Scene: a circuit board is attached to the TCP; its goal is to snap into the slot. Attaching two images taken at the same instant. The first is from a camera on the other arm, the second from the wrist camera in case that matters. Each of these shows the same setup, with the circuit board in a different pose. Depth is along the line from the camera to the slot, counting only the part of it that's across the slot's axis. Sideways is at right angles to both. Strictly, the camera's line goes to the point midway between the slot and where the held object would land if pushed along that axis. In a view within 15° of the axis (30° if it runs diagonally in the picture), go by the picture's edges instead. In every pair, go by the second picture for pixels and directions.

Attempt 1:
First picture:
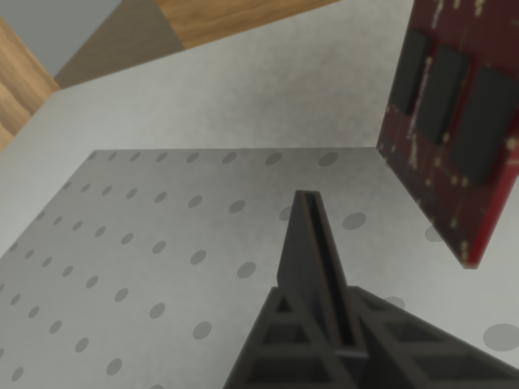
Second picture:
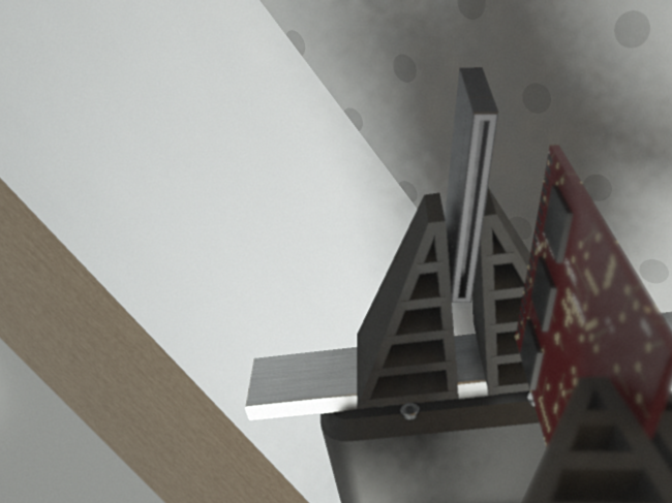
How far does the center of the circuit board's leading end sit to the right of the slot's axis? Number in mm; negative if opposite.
10.4

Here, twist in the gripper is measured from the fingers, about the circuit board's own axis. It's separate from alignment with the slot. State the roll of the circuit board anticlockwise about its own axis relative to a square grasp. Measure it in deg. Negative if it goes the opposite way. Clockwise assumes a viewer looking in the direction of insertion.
0

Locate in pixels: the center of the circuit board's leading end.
[534, 249]

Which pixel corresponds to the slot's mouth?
[472, 218]

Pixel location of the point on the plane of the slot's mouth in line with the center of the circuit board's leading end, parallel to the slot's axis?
[523, 217]

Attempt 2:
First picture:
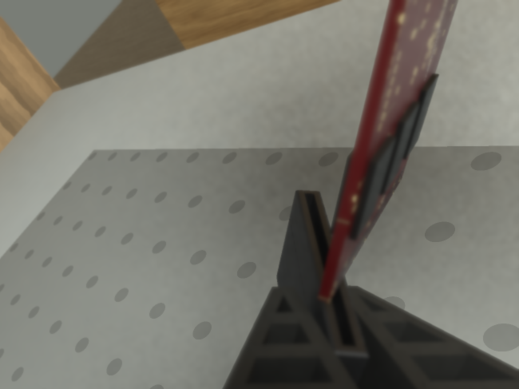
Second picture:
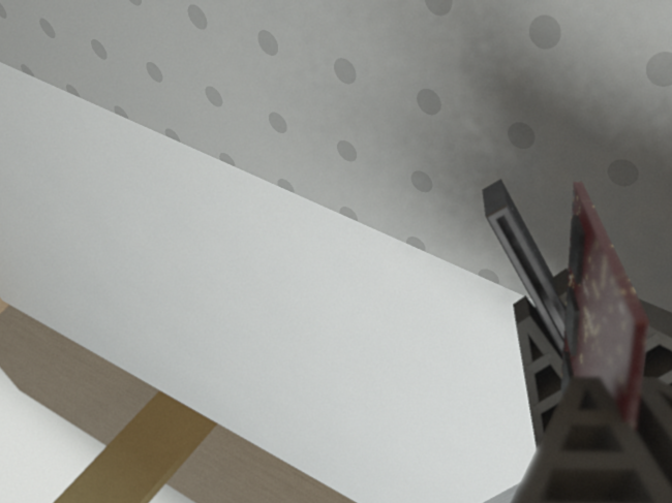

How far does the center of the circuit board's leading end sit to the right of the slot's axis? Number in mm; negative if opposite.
5.8

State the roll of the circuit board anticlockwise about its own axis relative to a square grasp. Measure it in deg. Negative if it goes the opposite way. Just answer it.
6

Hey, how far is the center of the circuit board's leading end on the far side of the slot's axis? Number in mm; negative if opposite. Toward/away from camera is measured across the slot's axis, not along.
-3.3

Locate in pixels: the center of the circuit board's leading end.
[570, 285]

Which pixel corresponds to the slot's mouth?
[546, 301]

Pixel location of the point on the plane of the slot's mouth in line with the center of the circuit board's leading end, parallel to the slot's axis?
[568, 279]

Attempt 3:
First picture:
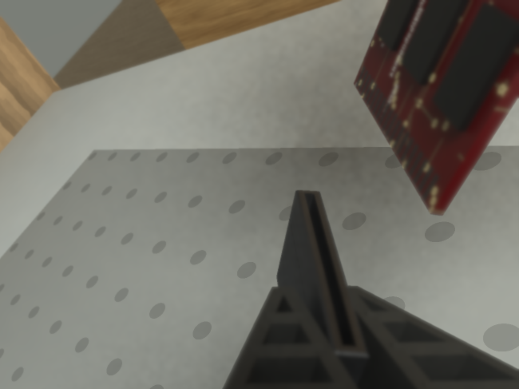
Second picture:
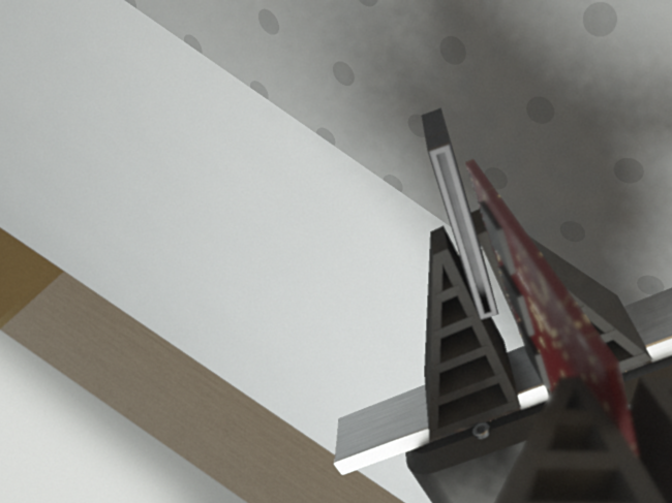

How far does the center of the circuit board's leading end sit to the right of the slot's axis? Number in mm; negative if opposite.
5.8

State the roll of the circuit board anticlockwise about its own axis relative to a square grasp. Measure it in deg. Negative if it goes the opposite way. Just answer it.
22

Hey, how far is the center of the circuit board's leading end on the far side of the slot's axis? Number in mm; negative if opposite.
-5.2

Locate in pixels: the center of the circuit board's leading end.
[498, 255]

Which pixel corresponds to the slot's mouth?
[466, 239]

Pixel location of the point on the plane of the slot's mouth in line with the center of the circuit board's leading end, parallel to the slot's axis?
[485, 212]

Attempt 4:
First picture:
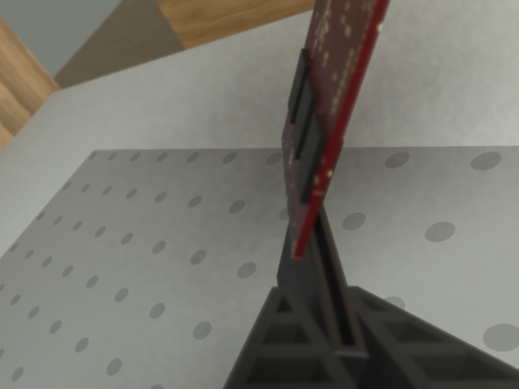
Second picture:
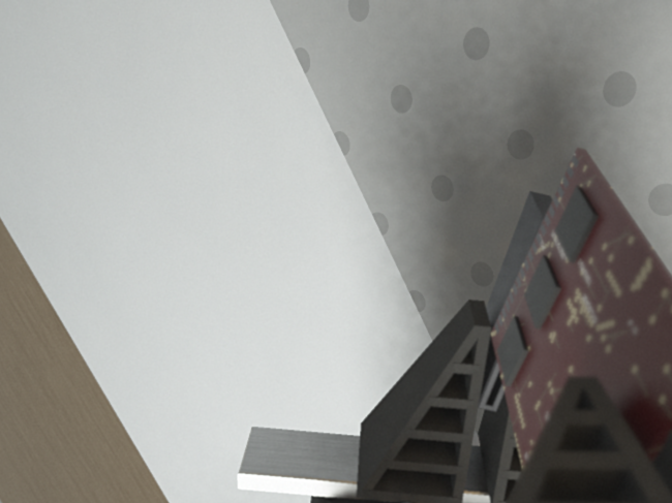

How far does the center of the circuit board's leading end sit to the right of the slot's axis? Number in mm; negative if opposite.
7.8

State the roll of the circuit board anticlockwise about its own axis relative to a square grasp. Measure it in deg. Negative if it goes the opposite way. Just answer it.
-14

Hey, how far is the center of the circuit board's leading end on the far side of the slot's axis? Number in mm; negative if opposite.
-18.1

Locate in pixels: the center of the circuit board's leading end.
[533, 249]

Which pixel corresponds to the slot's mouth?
[520, 329]

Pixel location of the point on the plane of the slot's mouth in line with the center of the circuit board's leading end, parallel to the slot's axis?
[532, 246]

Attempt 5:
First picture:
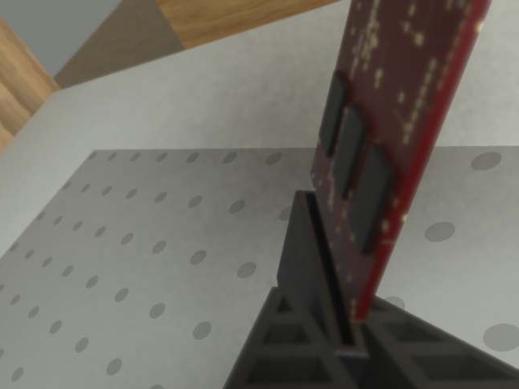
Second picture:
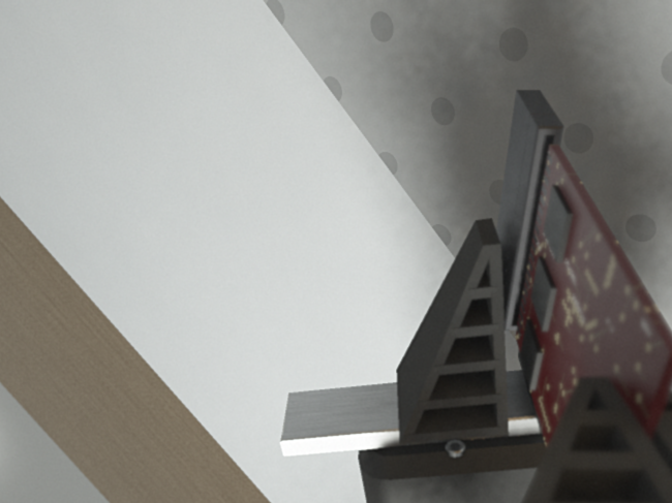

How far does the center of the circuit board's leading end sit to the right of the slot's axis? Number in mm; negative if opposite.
0.0

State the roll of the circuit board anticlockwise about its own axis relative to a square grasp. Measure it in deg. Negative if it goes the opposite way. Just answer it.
0

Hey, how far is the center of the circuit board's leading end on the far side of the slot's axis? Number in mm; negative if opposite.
0.0

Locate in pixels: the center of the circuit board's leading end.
[534, 249]

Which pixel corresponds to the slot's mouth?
[530, 239]

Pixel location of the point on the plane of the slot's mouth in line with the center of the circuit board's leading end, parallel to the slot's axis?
[530, 239]

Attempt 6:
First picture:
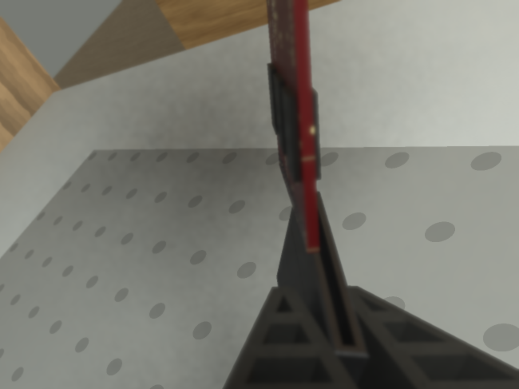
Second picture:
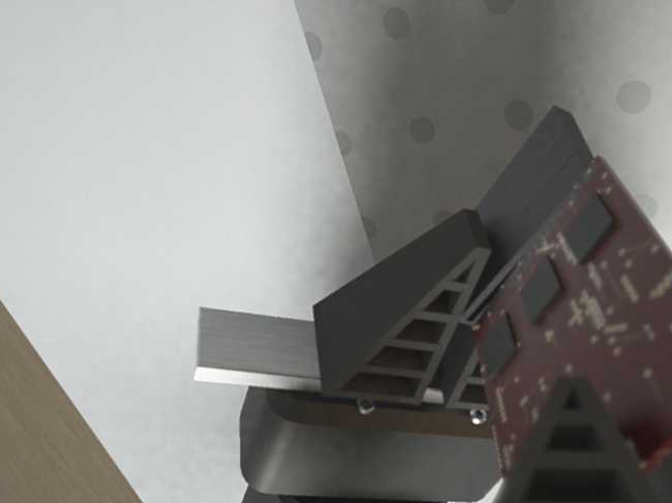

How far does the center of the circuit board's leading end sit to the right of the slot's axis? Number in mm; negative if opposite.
2.3

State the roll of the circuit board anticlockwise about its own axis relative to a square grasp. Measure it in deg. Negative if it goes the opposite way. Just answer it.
-26

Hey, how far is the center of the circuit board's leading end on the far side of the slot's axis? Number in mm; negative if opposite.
-9.0

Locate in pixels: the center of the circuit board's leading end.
[532, 249]

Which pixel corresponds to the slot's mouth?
[524, 259]

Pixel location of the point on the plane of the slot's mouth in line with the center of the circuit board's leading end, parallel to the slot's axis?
[524, 228]
